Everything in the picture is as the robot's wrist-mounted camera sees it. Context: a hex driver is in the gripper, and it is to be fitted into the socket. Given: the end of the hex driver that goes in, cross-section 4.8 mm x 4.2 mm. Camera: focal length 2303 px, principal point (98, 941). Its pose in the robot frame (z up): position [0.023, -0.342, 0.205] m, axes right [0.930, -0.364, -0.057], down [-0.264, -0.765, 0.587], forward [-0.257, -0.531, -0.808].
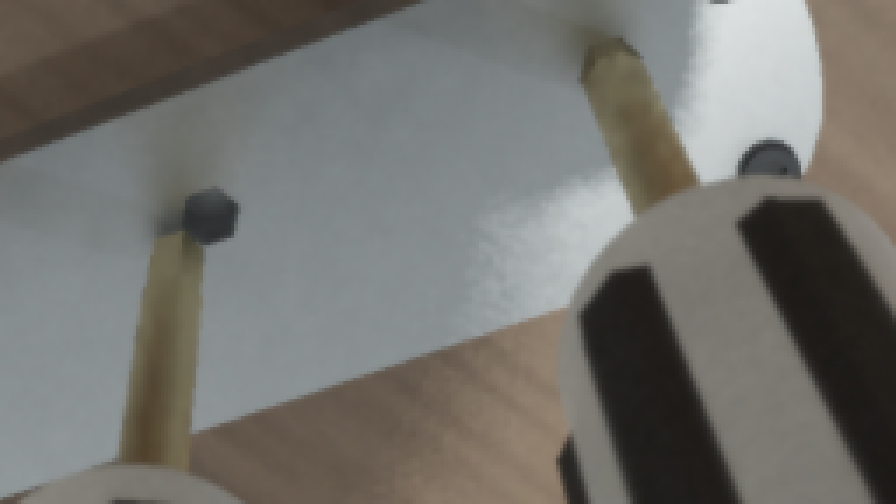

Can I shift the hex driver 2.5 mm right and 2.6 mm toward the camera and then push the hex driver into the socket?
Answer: Not yet. Turn the hex driver 3° counterclockwise, as seen from its back end. Then make that move, and guide it straight in.
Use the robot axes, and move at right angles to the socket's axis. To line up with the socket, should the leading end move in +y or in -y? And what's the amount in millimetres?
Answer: 1.4 mm +y
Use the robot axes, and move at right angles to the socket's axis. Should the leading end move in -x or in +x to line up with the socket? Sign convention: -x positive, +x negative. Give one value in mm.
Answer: -3.4
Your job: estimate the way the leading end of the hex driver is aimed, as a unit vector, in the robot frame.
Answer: [0.01, -0.01, -1.00]
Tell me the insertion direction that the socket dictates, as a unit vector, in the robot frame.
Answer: [0.00, 0.00, -1.00]
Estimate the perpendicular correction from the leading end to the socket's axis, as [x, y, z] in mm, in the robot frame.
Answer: [3.4, 1.4, 0.0]
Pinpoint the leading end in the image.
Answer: (177, 257)
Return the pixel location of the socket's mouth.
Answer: (210, 216)
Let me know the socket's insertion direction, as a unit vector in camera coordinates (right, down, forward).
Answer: [0.06, -0.59, 0.81]
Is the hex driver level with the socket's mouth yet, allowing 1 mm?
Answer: No
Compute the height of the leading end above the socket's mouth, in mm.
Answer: 2.8
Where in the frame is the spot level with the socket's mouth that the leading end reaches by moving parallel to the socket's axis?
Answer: (178, 245)
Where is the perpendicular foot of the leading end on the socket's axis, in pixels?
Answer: (210, 227)
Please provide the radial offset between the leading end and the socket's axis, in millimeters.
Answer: 3.6
